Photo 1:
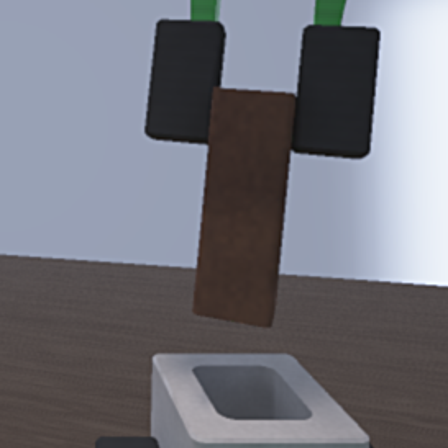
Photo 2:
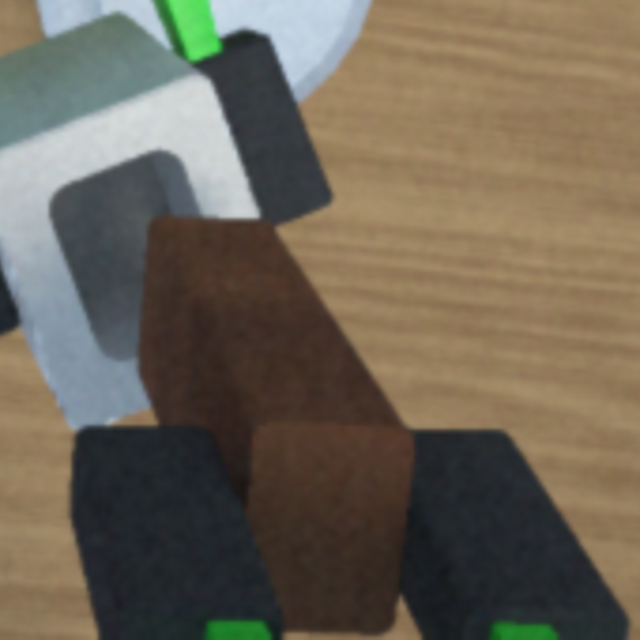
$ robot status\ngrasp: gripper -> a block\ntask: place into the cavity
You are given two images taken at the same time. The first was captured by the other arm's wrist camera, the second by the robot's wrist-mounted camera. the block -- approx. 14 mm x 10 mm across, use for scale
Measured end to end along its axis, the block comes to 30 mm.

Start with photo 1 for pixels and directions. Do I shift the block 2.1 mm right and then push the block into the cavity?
No. Tilt the block's back end 3° left and 6° toward the camera, pivoting on its leading end. Turn it 23° counterclockwise, as seen from its back end. Then make that move, and slide it straight in.
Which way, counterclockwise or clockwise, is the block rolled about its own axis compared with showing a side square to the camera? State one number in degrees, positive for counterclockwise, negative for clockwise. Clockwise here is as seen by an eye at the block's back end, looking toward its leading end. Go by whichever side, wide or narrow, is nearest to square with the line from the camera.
-4
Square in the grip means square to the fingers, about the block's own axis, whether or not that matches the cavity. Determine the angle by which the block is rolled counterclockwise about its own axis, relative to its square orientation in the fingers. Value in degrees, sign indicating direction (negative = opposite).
-2
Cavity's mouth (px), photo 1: (248, 390)
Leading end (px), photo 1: (235, 309)
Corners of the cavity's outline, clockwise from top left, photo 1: (188, 365), (271, 365), (318, 420), (221, 420)
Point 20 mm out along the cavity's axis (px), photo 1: (253, 250)
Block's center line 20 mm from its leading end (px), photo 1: (249, 165)
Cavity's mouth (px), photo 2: (140, 255)
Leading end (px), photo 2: (204, 300)
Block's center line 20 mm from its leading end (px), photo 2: (277, 440)
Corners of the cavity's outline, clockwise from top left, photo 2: (40, 194), (175, 141), (239, 316), (105, 369)
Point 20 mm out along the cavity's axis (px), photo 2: (212, 348)
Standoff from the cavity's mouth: 11.5 mm
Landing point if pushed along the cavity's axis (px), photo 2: (164, 250)
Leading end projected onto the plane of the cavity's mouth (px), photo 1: (232, 389)
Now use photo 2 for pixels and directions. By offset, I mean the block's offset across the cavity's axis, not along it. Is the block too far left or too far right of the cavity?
right
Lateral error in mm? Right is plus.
2.1 mm
